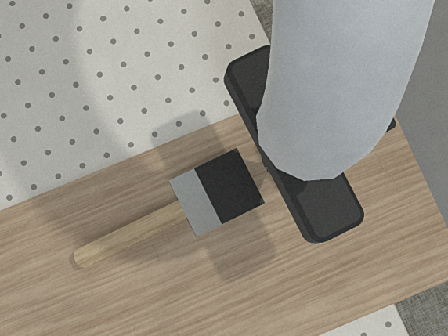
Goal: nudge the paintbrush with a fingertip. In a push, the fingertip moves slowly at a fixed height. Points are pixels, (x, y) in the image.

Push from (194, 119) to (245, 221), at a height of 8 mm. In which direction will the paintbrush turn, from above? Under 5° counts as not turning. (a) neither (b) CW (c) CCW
b
